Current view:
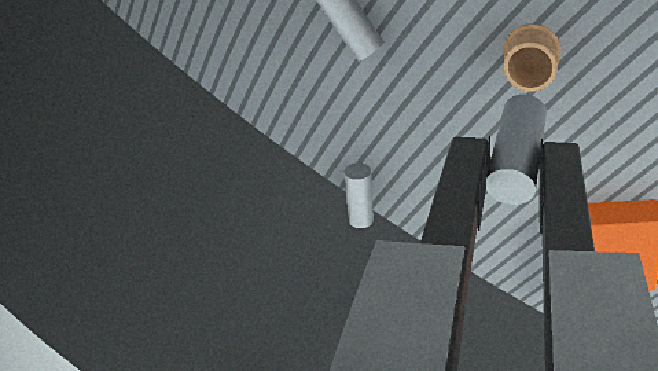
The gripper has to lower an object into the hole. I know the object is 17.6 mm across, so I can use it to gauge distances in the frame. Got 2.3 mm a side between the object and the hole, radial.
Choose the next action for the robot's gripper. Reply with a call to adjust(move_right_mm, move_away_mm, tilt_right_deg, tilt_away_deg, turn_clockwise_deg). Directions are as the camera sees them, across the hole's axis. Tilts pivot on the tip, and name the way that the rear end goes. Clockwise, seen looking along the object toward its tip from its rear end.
adjust(-0.2, 3.1, 3, -10, 0)
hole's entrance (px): (530, 67)
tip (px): (525, 111)
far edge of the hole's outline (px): (527, 87)
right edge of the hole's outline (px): (552, 70)
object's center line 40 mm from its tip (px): (511, 183)
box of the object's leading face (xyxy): [503, 94, 546, 128]
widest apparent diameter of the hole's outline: 45 px
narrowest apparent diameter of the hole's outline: 40 px
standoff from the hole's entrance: 50.5 mm
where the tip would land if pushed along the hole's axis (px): (531, 62)
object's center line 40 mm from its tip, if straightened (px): (518, 169)
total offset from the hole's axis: 3.1 mm
